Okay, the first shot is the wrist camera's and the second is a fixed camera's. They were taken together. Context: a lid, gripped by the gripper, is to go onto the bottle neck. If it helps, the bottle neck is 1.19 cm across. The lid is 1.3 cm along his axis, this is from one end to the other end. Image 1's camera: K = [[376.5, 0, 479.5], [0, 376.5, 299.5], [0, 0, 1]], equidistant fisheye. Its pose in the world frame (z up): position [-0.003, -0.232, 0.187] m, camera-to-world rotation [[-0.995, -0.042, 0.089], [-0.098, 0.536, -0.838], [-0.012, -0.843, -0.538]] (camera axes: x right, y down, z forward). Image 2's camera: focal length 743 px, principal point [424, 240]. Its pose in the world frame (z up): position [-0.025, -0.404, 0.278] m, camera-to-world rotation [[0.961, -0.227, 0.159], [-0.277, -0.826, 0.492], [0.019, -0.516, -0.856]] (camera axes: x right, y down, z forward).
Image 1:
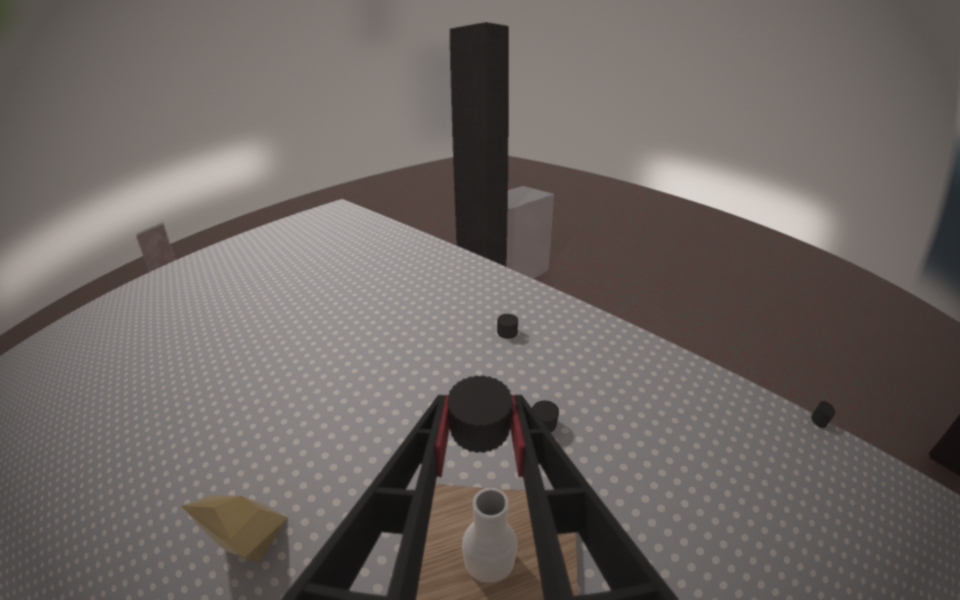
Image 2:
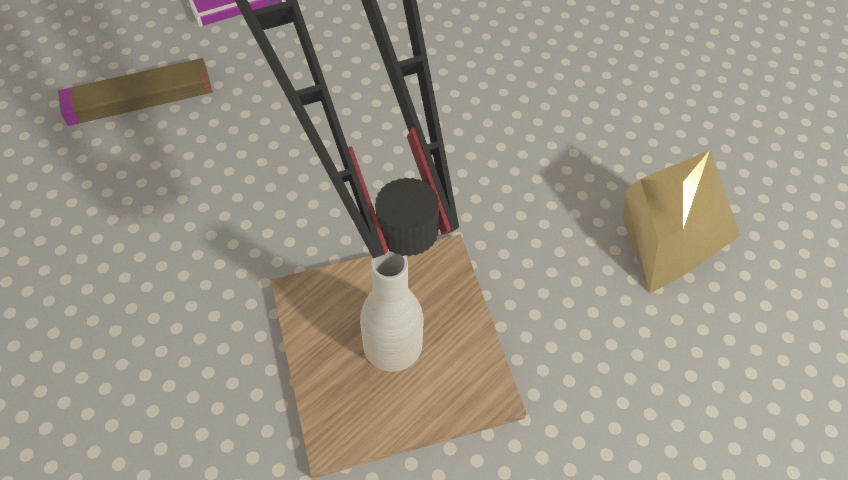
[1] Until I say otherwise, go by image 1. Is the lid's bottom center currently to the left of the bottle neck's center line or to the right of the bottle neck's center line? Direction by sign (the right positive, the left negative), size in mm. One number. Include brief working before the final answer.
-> Bottom at [479, 427], bottle neck at [490, 502]
Gap along the axis ≈ 30.7 mm
Pushed straight on, it lands at [481, 481]
Its miss has a component of 9.7 px to the left
Scale that way ≈ 2.98 px/mm
Offset = 9.7 / 2.98 = 3.3 mm
Answer: -3.3
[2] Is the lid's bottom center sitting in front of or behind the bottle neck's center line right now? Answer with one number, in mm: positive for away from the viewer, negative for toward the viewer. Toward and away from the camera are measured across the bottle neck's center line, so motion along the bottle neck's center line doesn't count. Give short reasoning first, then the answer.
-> Image 1: bottom at [479, 427], bottle neck at [490, 502]
Image 2: bottom at [408, 230], bottle neck at [389, 263]
Let g be the gap along the axis, d the offset away from image 1's camera, and s the offset to the right in image 1
s ≈ -3.3 mm
In image 1 it looks 21.3 mm out along the axis: 0.45 g + 0.89 d + 0.03 s = 21.3
In image 2 it looks 8.9 mm out along the axis: 0.49 g - 0.83 d - 0.27 s = 8.9
Solving: g = 30.7 mm, d = 8.5 mm
Answer: 8.5
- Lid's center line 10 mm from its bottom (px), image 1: [479, 406]
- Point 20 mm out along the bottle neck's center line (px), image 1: [491, 472]
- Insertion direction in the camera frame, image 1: [0.01, 0.84, 0.54]
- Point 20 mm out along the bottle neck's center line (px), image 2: [388, 230]
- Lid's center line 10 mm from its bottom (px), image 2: [407, 209]
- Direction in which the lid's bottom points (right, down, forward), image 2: [0.01, 0.55, 0.83]
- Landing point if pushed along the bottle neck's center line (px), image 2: [408, 281]
